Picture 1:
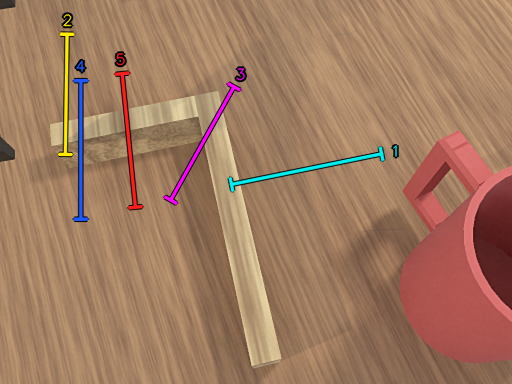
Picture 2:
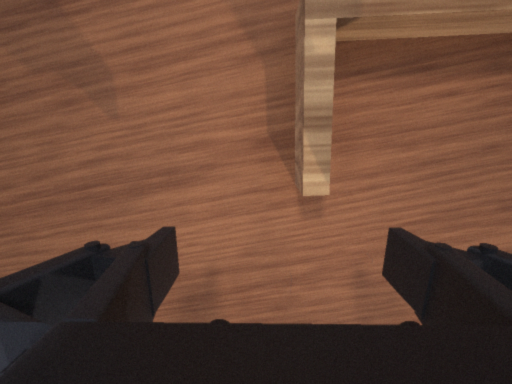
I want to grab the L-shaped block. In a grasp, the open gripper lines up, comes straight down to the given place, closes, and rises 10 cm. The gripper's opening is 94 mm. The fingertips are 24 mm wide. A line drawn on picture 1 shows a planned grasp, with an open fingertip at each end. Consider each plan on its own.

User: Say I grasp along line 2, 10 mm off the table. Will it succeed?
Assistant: No.

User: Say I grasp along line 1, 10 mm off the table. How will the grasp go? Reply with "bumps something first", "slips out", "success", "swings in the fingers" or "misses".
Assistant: bumps something first

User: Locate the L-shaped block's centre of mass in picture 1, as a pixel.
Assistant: (195, 188)
